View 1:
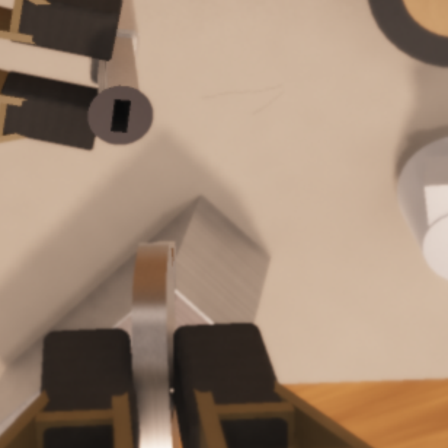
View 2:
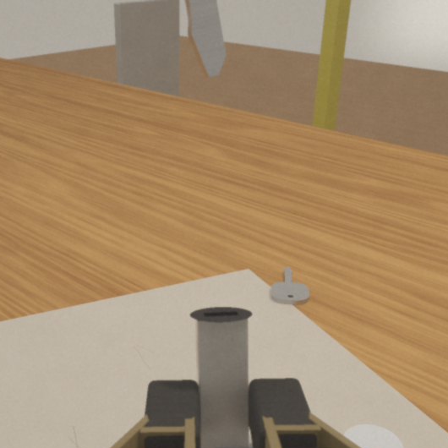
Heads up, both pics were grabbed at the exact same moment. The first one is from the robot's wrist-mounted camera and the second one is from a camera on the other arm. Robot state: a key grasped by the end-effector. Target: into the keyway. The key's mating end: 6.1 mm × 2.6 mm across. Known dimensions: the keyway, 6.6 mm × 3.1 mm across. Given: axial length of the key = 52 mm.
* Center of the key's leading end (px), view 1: (166, 247)
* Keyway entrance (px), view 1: (120, 115)
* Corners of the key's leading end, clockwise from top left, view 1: (157, 241), (175, 241), (175, 252), (158, 253)
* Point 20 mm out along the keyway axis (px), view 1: (126, 168)
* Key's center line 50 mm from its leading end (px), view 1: (154, 418)
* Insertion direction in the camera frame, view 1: [-0.01, -0.49, 0.87]
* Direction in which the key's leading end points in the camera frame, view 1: [0.11, -0.30, 0.95]
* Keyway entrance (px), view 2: (220, 314)
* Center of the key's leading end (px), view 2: (211, 76)
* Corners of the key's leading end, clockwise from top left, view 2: (205, 77), (214, 75), (218, 75), (209, 77)
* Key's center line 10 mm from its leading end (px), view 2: (200, 18)
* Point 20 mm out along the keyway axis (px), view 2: (219, 209)
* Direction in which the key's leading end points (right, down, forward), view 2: [0.22, 0.91, 0.36]
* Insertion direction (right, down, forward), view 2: [0.04, 0.97, 0.23]
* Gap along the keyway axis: 44.1 mm
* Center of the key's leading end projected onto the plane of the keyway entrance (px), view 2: (216, 308)
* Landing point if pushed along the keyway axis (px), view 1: (147, 116)
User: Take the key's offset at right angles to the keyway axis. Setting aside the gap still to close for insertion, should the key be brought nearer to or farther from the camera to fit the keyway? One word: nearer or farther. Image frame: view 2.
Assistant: nearer
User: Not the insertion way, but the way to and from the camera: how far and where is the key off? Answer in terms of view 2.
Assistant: 4.7 mm too far from the camera
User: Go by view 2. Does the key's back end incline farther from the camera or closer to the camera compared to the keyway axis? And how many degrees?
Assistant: Closer, 9.0°
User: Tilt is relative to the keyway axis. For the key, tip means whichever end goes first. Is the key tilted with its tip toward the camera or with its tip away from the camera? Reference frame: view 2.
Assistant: It's tilted 9.0° with its tip away from the camera.
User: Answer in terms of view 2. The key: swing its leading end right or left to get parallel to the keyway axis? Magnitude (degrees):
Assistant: Left, 9.9°
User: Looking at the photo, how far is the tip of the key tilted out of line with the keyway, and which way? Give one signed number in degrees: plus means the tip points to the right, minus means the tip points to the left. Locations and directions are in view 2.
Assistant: 9.9°
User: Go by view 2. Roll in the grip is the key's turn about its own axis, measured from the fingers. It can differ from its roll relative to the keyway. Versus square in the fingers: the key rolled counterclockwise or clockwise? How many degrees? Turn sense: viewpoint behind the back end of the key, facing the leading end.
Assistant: Counterclockwise, 1.5°
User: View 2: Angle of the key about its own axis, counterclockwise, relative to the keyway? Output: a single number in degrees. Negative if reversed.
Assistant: +10.4
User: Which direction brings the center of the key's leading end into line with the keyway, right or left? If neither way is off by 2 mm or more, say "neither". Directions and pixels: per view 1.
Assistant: Left
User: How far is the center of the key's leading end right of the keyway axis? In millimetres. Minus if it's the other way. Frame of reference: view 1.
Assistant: +4.7
